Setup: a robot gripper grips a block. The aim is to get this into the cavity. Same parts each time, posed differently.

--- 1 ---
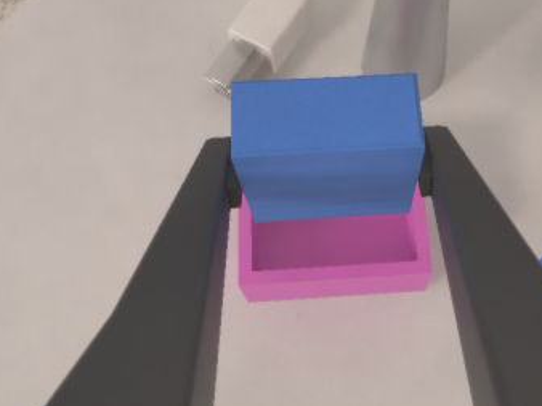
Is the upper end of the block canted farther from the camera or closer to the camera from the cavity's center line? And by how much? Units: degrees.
0.0°
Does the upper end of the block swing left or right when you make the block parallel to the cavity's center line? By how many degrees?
0.0°
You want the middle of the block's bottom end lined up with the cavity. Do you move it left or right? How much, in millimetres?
0.0 mm
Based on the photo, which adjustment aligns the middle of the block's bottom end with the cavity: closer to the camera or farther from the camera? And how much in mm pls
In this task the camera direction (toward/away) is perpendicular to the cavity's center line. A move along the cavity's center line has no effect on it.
0.0 mm
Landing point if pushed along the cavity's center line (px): [333, 222]
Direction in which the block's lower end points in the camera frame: [-0.03, 0.39, 0.92]
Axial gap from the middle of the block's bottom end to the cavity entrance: 23.3 mm

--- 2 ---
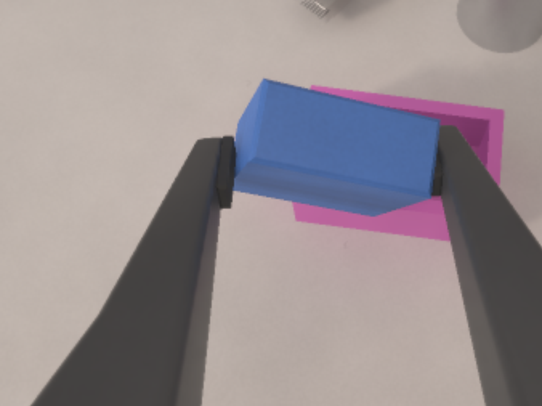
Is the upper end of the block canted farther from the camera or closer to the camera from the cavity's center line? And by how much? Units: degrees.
13.0° closer
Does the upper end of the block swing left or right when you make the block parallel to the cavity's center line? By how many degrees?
16.2° left
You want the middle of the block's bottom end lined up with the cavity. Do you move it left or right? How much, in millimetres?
20.9 mm right
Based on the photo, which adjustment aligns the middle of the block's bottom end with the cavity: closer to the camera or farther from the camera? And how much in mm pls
8.0 mm farther
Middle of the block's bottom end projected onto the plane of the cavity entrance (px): [307, 181]
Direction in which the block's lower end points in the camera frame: [-0.31, 0.16, 0.94]
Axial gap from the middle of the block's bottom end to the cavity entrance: 5.9 mm

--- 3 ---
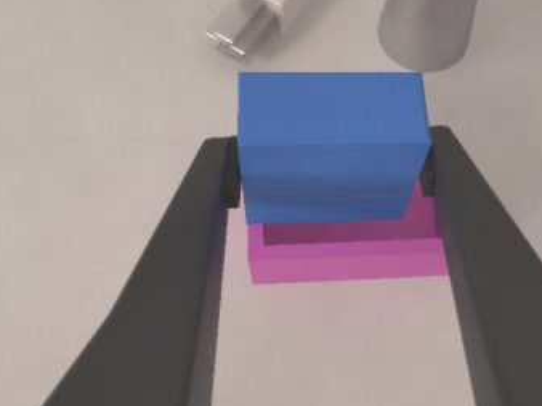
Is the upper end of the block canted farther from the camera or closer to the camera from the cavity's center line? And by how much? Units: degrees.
3.1° farther
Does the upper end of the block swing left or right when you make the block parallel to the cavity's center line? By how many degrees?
0.4° left
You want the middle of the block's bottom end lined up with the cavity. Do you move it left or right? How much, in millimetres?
6.9 mm right
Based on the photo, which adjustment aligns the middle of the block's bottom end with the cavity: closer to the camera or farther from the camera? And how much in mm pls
1.2 mm farther
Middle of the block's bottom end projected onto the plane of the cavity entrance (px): [323, 194]
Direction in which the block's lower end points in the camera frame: [-0.11, 0.46, 0.88]
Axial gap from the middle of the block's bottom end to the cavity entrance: 1.1 mm

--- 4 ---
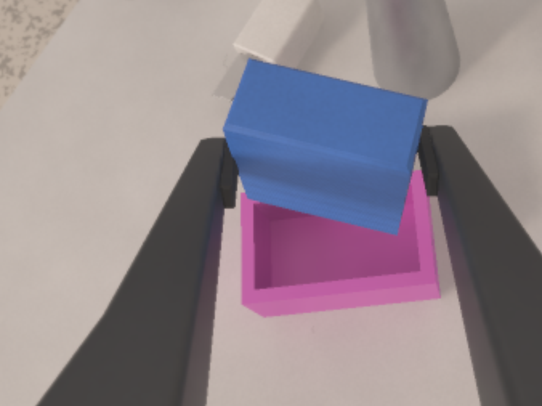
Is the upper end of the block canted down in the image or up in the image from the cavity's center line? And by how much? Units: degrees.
1.9° up
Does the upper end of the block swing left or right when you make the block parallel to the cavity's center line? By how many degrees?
10.6° left
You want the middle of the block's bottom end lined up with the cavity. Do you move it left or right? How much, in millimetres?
3.6 mm left
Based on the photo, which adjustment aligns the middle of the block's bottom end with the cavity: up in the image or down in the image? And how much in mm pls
4.7 mm down
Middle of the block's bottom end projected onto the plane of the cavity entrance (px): [348, 216]
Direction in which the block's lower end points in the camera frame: [-0.03, 0.39, 0.92]
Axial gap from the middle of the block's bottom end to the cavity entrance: 20.8 mm

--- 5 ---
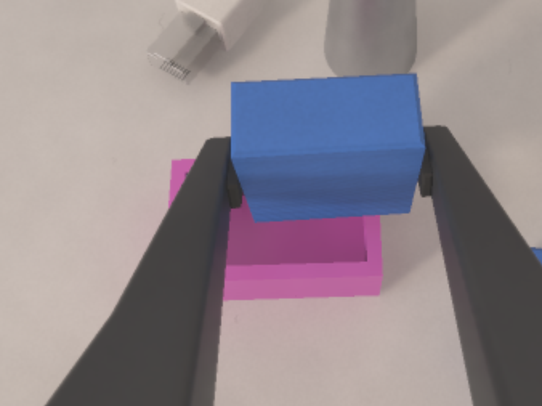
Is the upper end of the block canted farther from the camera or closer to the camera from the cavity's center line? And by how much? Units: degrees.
0.1° closer
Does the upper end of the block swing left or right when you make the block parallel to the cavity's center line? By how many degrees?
0.0°
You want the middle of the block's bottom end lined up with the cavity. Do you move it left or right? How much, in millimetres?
13.0 mm left
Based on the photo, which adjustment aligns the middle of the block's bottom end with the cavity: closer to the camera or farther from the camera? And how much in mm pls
2.4 mm closer
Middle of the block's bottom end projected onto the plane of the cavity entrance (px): [331, 195]
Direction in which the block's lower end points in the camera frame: [-0.03, 0.39, 0.92]
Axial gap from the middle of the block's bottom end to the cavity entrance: 5.1 mm
